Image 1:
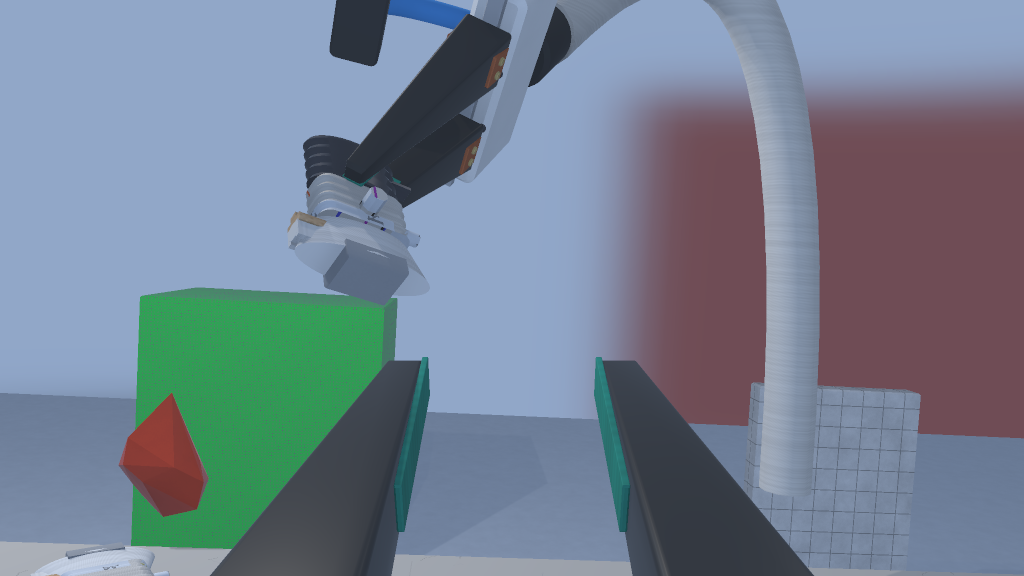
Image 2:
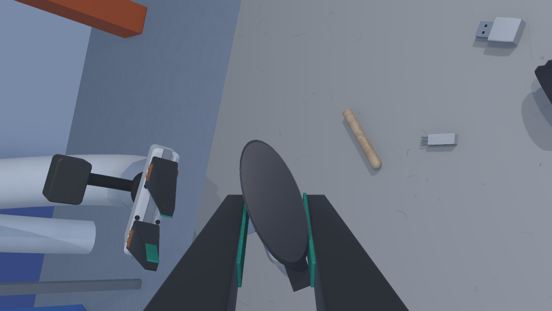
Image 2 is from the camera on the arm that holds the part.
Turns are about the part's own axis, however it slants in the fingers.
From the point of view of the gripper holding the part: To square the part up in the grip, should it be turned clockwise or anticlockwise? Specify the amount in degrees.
19.9° clockwise
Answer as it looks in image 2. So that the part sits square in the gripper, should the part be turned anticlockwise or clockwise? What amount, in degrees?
19.9° clockwise
